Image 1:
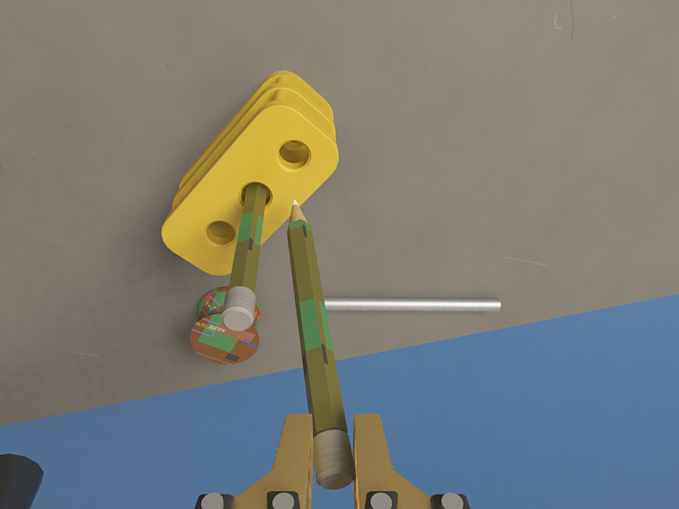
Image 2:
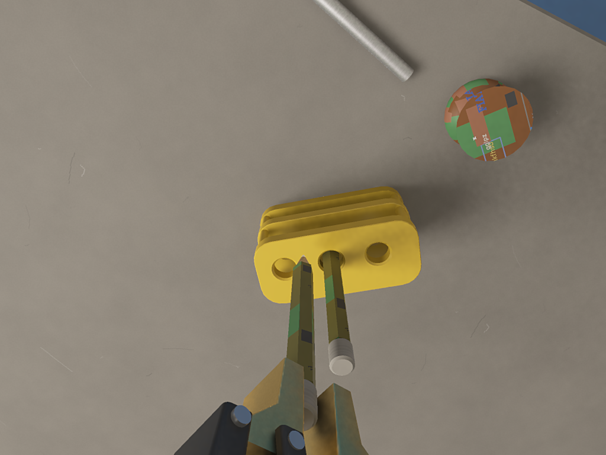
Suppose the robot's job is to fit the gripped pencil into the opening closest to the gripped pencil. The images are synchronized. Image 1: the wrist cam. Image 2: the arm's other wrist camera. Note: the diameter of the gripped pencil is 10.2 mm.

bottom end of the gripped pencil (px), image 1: [294, 200]
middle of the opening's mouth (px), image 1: [293, 156]
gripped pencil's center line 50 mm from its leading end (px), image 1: [306, 279]
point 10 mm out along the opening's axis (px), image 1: [293, 166]
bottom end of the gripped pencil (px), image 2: [303, 255]
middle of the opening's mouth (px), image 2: [285, 269]
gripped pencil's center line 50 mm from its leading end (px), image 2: [302, 298]
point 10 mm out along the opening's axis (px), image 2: [284, 278]
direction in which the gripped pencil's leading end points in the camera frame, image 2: [0.02, -0.30, 0.96]
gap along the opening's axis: 0.0084 m
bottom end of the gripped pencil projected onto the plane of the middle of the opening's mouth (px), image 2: [303, 248]
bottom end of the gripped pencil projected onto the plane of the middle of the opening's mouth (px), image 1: [294, 191]
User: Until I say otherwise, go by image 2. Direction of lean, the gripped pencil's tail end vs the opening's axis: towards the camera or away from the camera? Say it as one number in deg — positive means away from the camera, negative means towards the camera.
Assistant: -8
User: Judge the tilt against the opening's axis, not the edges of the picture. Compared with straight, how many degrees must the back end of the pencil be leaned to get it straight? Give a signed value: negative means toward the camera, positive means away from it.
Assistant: +8°
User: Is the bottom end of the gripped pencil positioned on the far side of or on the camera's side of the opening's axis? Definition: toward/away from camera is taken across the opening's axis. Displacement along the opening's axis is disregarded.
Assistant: camera's side
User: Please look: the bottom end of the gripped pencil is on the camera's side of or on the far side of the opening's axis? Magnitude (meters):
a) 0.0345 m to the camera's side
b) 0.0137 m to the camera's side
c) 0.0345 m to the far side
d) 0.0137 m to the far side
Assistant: b
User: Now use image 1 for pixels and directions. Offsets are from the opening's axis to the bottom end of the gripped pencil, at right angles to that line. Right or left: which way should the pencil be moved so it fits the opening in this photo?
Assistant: left
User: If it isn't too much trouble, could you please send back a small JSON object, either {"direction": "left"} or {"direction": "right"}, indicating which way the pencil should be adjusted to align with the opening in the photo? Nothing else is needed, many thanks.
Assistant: {"direction": "left"}
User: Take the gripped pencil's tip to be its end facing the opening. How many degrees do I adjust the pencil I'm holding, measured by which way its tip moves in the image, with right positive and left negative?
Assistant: 6°
